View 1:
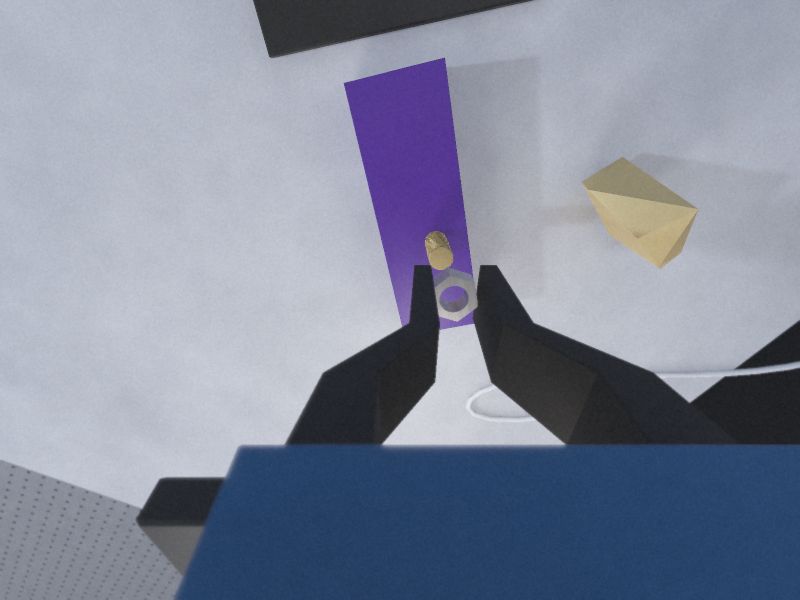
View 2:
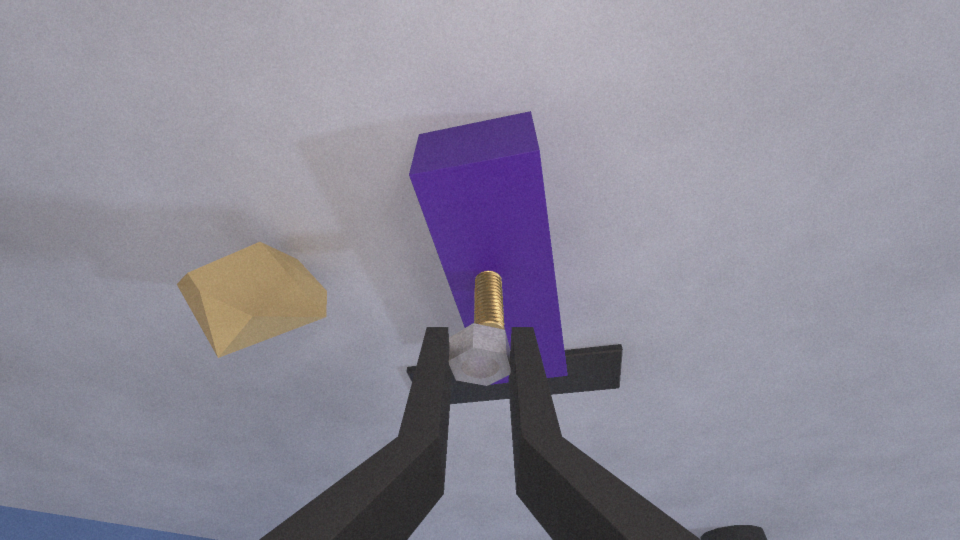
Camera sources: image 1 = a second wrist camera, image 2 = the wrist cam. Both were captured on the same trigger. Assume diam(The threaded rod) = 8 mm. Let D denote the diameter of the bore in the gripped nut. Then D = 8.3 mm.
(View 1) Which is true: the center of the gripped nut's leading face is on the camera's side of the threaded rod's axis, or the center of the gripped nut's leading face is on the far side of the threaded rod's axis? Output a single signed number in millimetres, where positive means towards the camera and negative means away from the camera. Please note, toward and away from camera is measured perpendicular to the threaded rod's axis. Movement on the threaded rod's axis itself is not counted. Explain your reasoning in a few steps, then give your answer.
View 1: leading end at [450, 289], threaded rod at [441, 258]
View 2: leading end at [480, 342], threaded rod at [489, 331]
Let g be the gap along the axis, d the offset away from view 1's camera, and s the offset to the right in view 1
s ≈ 0.0 mm
In view 1 it looks 9.6 mm out along the axis: 0.35 g + 0.94 d = 9.6
In view 2 it looks 2.5 mm out along the axis: 0.78 g - 0.6 d + 0.19 s = 2.5
Solving: g = 8.6 mm, d = 7.0 mm
Answer: -7.0

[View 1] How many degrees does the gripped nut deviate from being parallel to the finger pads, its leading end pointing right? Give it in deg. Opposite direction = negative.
0

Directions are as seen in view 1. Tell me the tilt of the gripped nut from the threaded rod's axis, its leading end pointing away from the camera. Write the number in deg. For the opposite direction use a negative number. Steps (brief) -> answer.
If it were straight, the gripped nut would be seen about 26° from end-on
It's seen about 26° from end-on
Its back end leans 26 - 26 = 0°
Answer: 0
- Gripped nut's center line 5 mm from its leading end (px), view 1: [453, 296]
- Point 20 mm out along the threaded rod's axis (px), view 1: [449, 284]
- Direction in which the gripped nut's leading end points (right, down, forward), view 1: [0.00, -0.44, 0.90]
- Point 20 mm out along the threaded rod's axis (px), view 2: [490, 402]
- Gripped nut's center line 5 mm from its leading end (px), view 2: [480, 360]
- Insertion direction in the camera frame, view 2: [0.00, -0.68, 0.74]
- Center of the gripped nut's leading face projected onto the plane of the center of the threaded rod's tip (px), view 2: [480, 314]
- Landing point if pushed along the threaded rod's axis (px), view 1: [447, 278]
